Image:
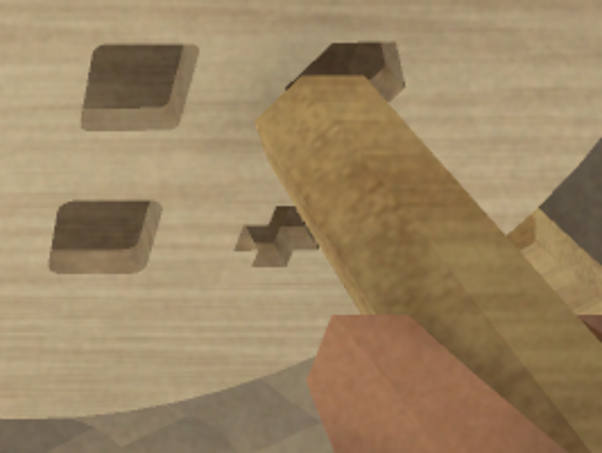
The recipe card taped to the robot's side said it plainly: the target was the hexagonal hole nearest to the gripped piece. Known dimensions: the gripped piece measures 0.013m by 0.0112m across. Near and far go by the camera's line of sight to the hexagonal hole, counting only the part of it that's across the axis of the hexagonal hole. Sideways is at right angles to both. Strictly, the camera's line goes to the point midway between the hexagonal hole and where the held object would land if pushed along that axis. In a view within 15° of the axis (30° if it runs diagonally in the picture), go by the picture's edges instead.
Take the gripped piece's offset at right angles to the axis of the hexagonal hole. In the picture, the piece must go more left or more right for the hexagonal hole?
More right
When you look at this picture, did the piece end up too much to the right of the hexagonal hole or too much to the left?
left
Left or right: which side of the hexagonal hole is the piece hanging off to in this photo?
left
